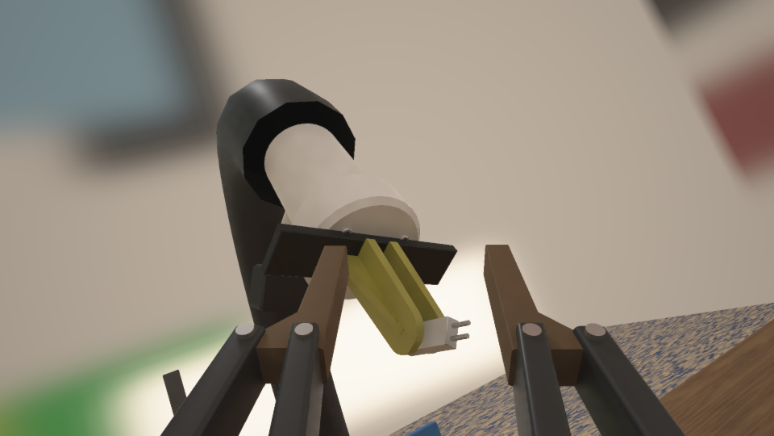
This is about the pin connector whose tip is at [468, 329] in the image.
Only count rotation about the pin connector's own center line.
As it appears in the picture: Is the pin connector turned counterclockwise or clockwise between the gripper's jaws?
clockwise
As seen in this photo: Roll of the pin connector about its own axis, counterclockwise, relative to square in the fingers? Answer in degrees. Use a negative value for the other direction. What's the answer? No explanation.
-18
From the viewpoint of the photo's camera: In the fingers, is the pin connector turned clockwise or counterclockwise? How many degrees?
18° clockwise
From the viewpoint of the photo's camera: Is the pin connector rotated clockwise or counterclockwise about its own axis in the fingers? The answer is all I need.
clockwise
